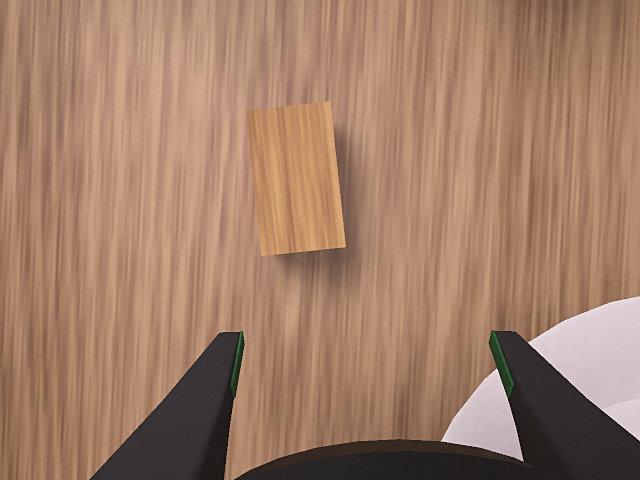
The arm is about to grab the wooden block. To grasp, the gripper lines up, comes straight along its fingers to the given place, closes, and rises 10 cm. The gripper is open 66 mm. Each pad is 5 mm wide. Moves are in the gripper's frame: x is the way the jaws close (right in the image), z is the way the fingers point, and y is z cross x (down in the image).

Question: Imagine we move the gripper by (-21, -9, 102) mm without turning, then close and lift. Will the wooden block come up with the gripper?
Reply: Yes
